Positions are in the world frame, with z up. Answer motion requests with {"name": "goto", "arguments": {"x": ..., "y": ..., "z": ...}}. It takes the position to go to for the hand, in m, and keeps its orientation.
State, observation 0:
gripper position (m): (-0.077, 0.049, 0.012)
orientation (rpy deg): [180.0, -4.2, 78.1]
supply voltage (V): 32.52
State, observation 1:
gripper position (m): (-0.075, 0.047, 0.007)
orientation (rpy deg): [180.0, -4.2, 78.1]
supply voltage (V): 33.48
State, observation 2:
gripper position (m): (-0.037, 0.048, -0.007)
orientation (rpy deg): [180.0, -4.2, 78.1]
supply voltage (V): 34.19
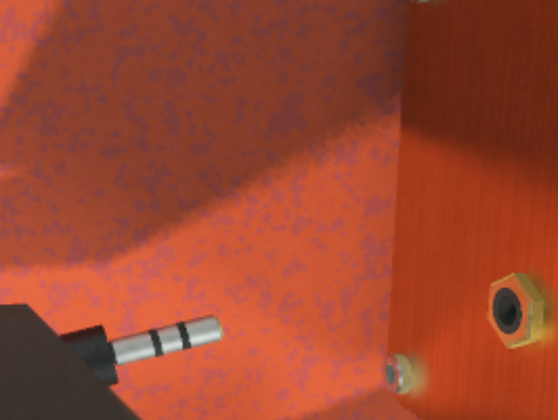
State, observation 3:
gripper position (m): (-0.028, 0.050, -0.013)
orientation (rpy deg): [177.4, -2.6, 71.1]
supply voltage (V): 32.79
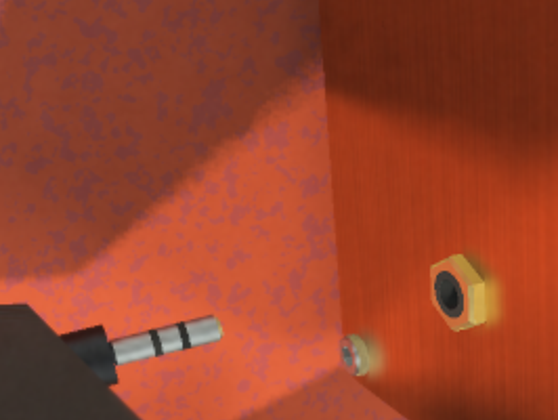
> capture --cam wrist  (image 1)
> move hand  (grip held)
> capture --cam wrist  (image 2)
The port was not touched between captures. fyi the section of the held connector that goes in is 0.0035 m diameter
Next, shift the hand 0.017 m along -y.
{"name": "goto", "arguments": {"x": -0.028, "y": 0.033, "z": -0.013}}
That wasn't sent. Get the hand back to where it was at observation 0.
{"name": "goto", "arguments": {"x": -0.077, "y": 0.049, "z": 0.012}}
